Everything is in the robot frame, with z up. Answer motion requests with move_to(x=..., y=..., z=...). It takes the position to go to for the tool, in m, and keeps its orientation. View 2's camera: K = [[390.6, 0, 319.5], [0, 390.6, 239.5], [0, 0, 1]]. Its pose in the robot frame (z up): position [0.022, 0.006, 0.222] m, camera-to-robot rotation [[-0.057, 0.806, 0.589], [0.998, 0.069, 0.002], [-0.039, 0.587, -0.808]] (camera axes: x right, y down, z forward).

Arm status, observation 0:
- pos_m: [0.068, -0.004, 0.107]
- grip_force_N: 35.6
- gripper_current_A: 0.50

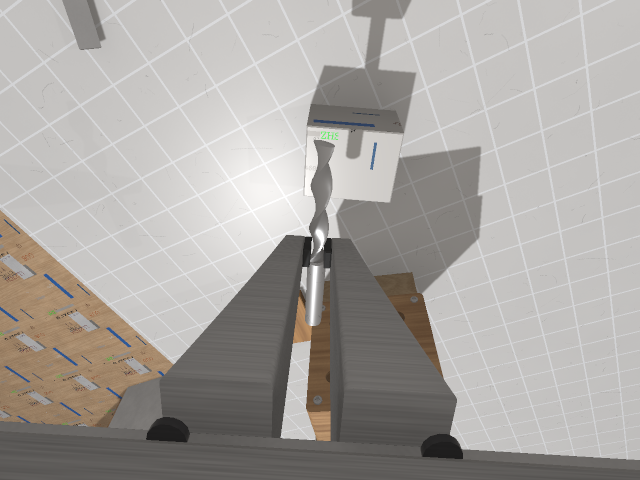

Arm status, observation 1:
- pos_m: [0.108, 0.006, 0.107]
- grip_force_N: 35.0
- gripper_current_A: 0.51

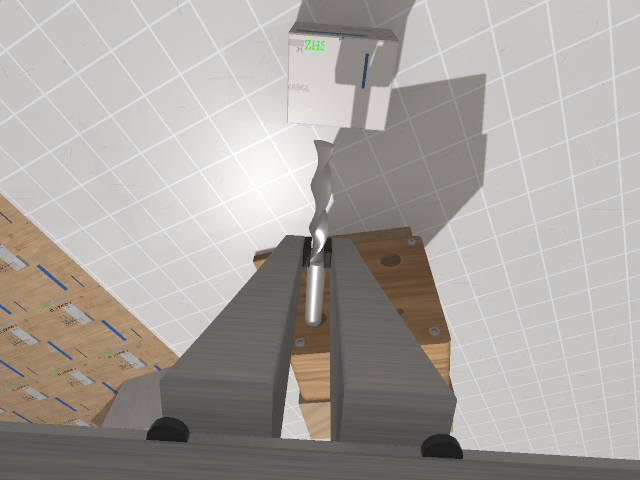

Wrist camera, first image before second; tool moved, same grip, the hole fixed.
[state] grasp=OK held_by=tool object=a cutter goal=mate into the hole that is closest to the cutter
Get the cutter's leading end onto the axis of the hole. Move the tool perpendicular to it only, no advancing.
move_to(x=0.108, y=0.008, z=0.104)
